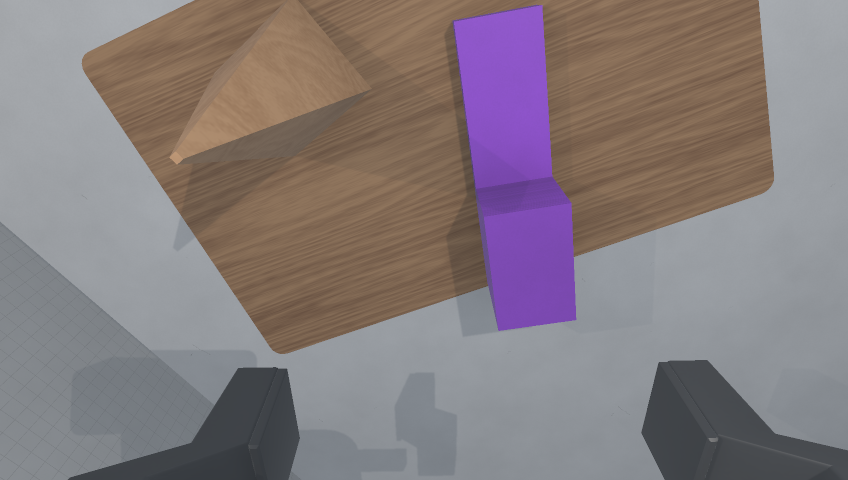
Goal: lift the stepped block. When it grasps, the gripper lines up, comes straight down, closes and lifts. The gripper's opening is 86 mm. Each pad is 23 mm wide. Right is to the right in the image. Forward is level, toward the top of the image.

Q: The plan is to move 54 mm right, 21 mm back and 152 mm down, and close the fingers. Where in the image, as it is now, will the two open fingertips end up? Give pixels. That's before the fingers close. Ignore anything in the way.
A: [464, 223] and [624, 220]

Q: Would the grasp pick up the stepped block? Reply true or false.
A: true
